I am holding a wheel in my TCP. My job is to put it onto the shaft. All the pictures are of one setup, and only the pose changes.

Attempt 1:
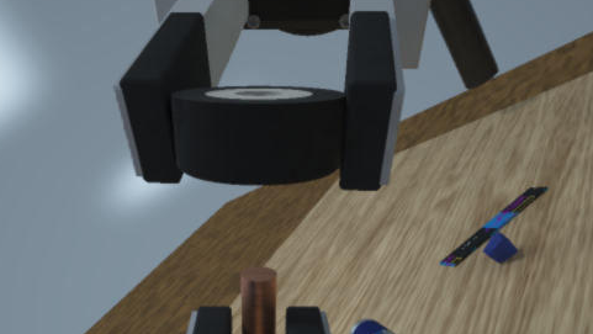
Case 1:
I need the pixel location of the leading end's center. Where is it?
[258, 165]

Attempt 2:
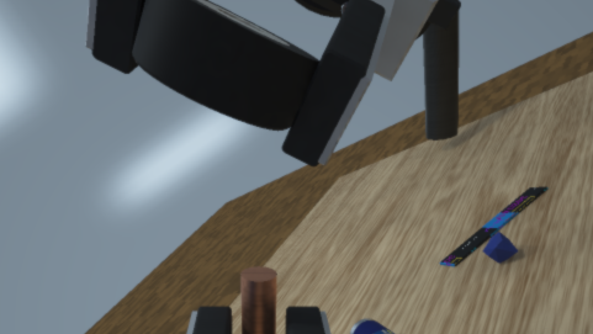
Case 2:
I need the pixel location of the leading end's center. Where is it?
[214, 93]

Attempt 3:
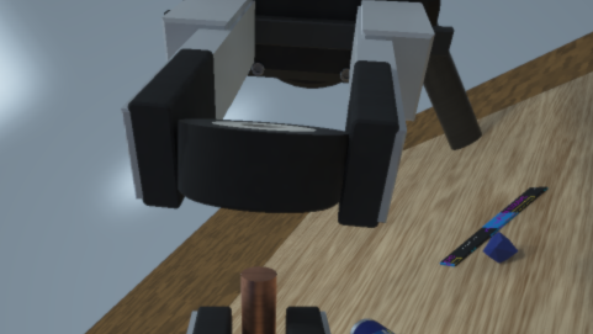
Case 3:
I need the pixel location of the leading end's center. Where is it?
[259, 195]

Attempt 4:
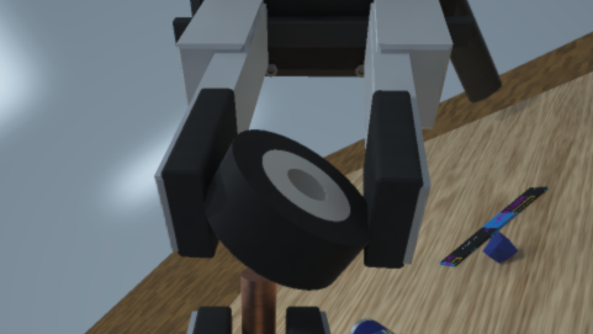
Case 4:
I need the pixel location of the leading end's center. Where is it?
[273, 233]

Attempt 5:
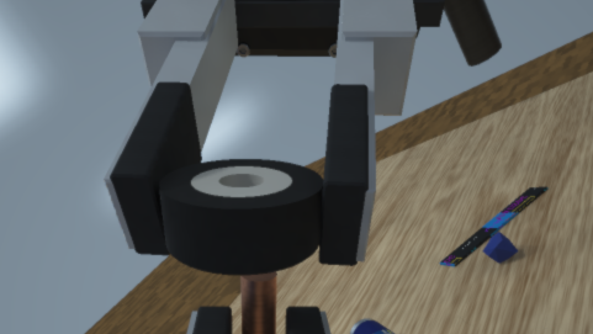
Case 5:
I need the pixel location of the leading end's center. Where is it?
[243, 241]

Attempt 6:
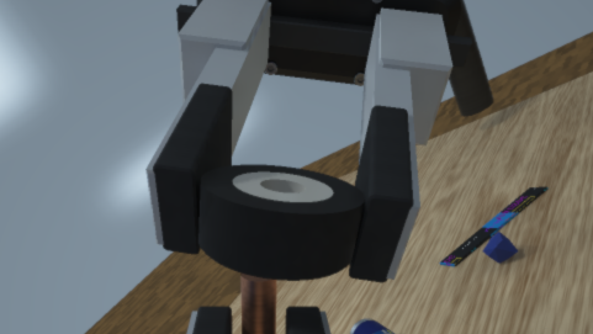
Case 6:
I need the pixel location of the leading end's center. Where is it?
[275, 247]

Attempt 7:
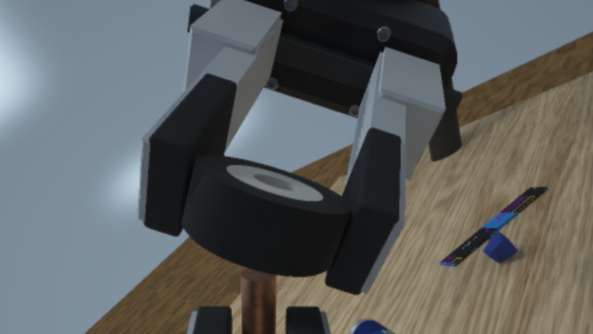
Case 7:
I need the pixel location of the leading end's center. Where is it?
[256, 243]

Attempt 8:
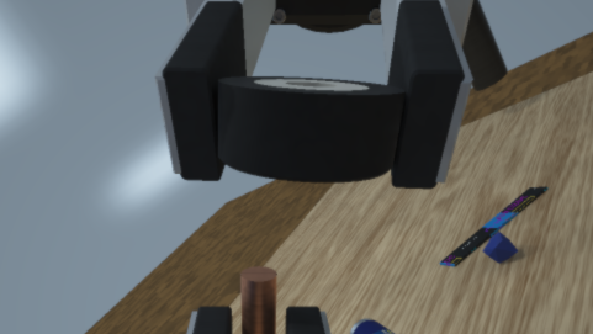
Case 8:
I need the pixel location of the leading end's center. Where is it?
[304, 161]
